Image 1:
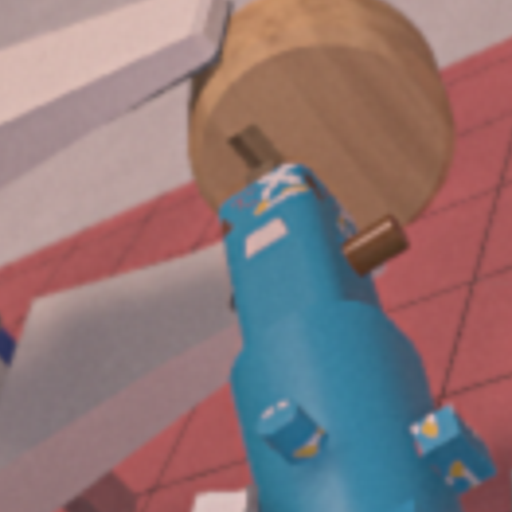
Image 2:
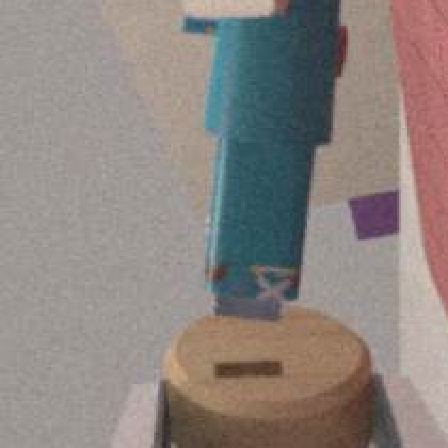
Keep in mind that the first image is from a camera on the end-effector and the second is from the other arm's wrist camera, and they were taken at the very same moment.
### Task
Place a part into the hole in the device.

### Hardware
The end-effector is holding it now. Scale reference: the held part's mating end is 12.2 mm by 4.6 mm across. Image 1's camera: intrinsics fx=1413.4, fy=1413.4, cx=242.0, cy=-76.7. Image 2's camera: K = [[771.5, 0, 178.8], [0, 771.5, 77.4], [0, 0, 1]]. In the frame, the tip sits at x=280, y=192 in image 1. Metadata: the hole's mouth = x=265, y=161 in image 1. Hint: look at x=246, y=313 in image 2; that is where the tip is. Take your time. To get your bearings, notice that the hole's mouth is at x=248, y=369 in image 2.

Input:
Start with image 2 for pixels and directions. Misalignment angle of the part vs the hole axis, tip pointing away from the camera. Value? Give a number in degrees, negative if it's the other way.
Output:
-2.3
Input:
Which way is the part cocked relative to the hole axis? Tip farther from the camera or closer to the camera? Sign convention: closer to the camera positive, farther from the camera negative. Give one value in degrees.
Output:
2.3
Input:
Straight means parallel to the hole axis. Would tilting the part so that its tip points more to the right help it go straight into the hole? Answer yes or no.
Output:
yes
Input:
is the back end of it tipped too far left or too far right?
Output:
right
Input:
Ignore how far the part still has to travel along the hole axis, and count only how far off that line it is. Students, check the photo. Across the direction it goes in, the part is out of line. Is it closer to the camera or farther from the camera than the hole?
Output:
Farther
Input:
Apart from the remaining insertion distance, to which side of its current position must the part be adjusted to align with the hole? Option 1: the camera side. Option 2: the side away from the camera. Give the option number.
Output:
1
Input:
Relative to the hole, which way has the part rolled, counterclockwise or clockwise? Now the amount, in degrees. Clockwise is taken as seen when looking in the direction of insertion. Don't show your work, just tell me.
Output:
Clockwise, 1.0°
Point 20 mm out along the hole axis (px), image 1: x=271, y=239
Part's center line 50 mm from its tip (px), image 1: x=352, y=473
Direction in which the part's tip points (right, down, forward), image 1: [-0.14, -0.47, 0.87]
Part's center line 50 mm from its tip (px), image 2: x=274, y=51
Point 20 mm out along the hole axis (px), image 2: x=244, y=269
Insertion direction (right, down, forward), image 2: [0.06, 0.98, 0.18]
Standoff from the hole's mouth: 10.1 mm
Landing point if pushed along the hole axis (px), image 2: x=248, y=362
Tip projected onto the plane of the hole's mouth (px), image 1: x=277, y=154
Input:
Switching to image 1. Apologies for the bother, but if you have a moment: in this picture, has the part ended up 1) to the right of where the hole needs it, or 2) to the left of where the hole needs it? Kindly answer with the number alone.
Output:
1
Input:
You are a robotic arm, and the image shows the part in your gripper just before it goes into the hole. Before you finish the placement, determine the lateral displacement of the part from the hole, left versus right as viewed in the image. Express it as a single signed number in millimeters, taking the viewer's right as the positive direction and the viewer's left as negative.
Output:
+1.8 mm
